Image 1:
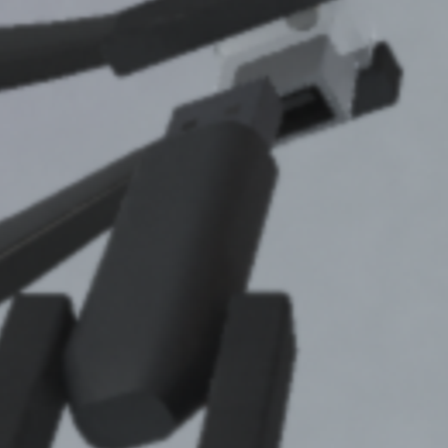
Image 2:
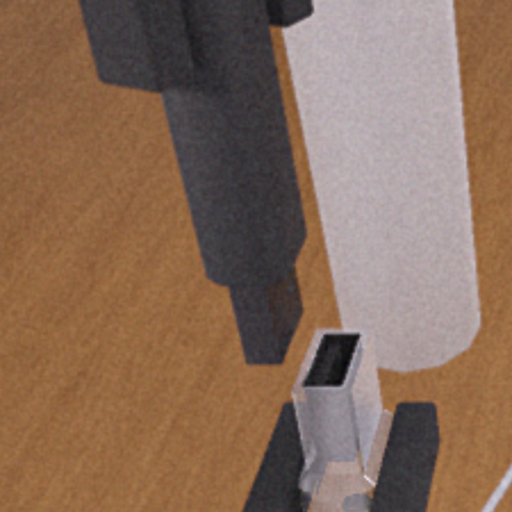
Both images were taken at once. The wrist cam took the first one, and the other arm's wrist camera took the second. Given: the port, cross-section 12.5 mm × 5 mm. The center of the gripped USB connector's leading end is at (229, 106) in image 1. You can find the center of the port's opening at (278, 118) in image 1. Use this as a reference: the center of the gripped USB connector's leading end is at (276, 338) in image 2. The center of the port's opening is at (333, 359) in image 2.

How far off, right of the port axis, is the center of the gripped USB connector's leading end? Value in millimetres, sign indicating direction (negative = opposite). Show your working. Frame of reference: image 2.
Tip at (276, 338), port at (333, 359)
Gap along the axis ≈ 4.8 mm
Pushed straight in, it lands at (282, 370)
Its miss has a component of 51.6 px left
Scale that way ≈ 8.01 px/mm
Offset = 51.6 / 8.01 = 6.4 mm
Final answer: -6.4

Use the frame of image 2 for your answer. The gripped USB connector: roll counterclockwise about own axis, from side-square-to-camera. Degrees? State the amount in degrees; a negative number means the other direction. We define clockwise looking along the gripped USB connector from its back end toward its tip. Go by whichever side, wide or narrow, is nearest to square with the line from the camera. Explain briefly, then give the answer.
Across its tip, its midline runs from (258, 338) to (293, 338)
Square to the camera, that would run from (257, 341) to (294, 334)
So it's rolled about 21° clockwise
Final answer: -21

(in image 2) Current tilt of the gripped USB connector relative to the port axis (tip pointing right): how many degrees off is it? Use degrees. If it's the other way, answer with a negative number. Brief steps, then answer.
Tip at (276, 338)
30 mm back along its center line: (228, 117)
If it were straight, that would be at (231, 112)
The difference has a component of 3.8 px left
At about 9.37 px/mm, that's 3.8 / 9.37 = 0.4 mm
Its back end leans asin(0.4 / 30) = 1° that way, so its tip points right
Final answer: 1

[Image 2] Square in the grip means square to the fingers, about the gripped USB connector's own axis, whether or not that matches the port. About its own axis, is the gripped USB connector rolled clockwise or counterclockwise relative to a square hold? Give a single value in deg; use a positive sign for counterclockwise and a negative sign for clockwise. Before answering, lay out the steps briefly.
Across its tip, its midline runs from (258, 338) to (293, 338)
Square in the fingers, that would run from (261, 334) to (291, 342)
So it's rolled about 21° counterclockwise
Final answer: 21

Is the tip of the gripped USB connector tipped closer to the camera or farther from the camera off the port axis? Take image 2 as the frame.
Farther

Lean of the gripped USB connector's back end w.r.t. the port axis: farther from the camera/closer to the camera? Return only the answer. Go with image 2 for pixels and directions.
Closer
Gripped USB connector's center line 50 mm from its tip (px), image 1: (130, 402)
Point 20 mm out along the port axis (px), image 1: (255, 217)
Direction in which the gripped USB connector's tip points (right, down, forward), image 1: [0.05, -0.60, 0.80]
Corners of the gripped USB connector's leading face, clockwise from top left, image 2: (270, 311), (304, 311), (282, 366), (245, 366)
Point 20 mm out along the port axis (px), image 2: (310, 221)
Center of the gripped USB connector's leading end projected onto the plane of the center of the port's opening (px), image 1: (235, 84)

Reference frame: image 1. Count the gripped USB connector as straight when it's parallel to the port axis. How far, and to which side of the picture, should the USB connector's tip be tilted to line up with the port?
2° to the left

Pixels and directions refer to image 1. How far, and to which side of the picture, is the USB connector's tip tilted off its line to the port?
2° to the right
